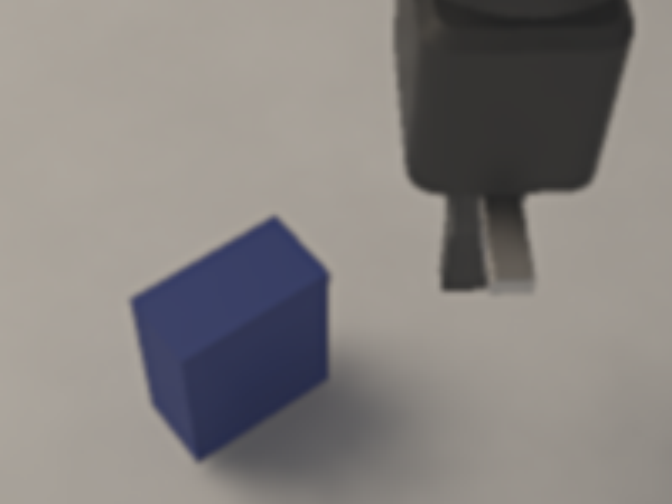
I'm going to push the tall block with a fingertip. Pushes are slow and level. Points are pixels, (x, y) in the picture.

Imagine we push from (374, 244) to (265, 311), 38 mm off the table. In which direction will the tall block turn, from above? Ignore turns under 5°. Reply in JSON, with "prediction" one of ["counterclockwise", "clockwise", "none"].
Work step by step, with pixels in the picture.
In the picture, it goes mostly left.
The center of mass is at (235, 341). Projected to the push's height, it's at (234, 329).
The push's line passes through the center of mass.
Pushing left, through the center of mass, slides it with almost no turn.
Answer: {"prediction": "none"}
